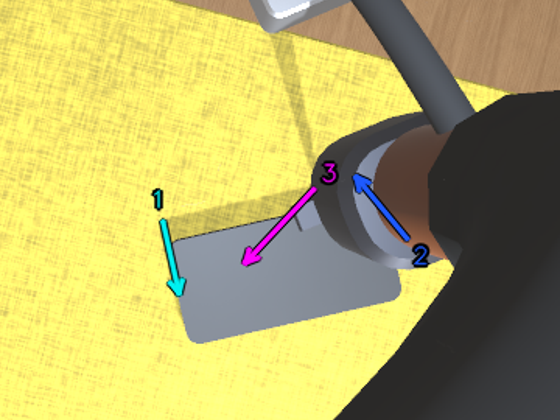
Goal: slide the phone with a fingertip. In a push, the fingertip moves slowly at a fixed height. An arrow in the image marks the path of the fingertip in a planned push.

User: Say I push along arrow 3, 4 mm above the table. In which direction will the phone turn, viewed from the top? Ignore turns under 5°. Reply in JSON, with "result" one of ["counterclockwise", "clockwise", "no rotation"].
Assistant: {"result": "counterclockwise"}
